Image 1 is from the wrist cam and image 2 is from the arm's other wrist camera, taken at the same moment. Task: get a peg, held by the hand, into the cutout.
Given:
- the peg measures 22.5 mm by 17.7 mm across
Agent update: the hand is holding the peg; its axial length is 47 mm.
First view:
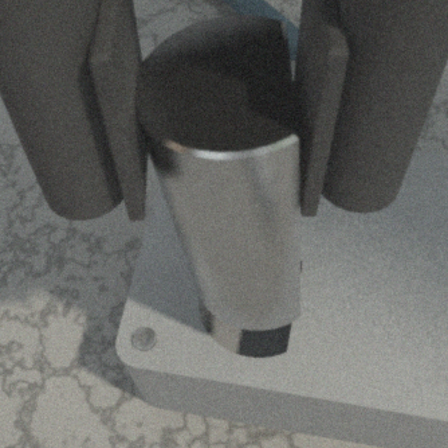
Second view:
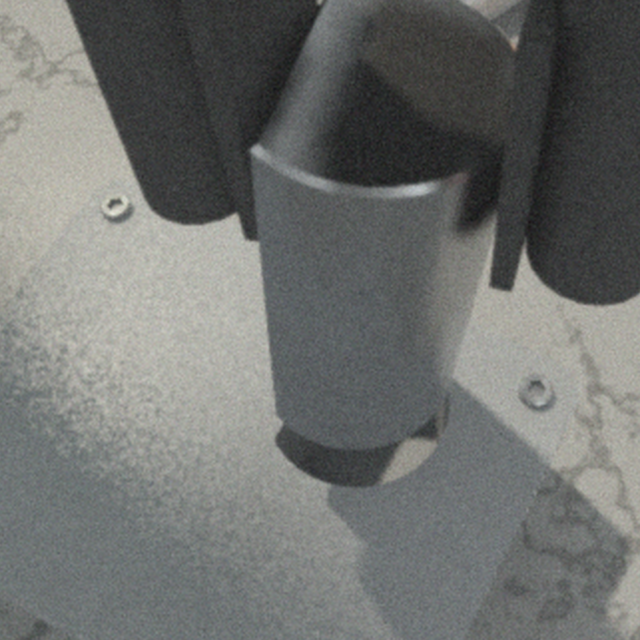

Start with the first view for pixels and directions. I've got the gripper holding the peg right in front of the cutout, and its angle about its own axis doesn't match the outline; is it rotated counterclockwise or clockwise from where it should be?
It's rotated 12° counterclockwise from where it should be.

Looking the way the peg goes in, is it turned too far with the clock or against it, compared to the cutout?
Against it

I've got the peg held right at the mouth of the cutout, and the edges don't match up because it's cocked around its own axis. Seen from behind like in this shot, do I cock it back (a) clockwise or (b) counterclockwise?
a

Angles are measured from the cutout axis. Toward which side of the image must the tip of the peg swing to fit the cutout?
Left

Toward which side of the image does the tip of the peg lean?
Right

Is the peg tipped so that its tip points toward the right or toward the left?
Its tip points toward the right.
